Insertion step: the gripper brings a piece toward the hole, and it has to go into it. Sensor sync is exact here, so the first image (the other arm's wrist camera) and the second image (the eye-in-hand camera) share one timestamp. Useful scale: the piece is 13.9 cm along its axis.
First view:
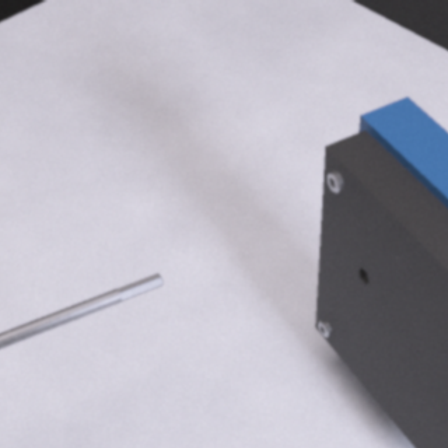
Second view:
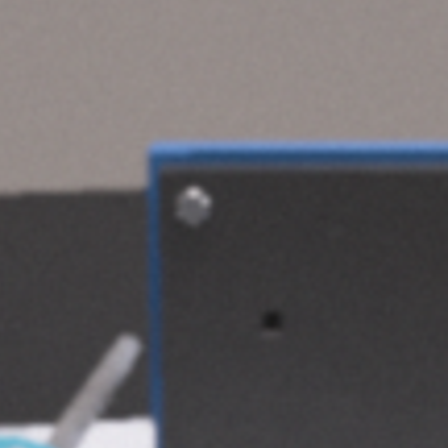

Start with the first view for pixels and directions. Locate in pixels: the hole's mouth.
[363, 276]
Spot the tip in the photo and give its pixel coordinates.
[161, 279]
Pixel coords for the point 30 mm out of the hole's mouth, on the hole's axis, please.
[250, 329]
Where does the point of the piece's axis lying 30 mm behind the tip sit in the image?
[29, 329]
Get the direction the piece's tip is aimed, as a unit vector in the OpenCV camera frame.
[0.86, -0.40, 0.32]
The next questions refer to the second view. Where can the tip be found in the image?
[128, 346]
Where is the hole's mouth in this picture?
[272, 323]
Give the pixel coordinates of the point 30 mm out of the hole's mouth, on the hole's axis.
[271, 362]
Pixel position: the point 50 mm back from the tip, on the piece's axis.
[72, 429]
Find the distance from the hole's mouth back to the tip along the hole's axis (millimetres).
41.2 mm
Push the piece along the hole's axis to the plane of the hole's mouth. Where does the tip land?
[151, 295]
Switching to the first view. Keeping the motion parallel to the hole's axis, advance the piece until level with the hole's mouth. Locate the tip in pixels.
[318, 211]
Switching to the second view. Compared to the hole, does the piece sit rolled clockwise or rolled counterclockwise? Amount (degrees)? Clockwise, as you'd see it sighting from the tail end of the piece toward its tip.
Can't tell exactly from this view: somewhere between 6.0 degrees clockwise and 29.0 degrees counterclockwise. I'd look again from closer, or from another side.
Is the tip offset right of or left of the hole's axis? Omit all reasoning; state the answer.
left
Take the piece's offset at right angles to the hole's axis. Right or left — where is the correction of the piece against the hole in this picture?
Right
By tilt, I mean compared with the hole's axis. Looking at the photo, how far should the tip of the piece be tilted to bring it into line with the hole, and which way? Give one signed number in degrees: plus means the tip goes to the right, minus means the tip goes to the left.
-1.8°
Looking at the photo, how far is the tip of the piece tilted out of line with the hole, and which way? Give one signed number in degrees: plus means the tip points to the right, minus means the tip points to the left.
1.8°
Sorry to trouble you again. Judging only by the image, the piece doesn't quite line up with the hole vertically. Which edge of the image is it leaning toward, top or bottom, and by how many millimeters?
Top, 4.5 mm
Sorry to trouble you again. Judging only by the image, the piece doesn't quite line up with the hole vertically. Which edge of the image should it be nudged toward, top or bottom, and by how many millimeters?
Bottom, 4.5 mm
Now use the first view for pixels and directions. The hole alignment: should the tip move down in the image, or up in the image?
down
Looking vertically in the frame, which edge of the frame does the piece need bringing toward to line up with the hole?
The bottom edge
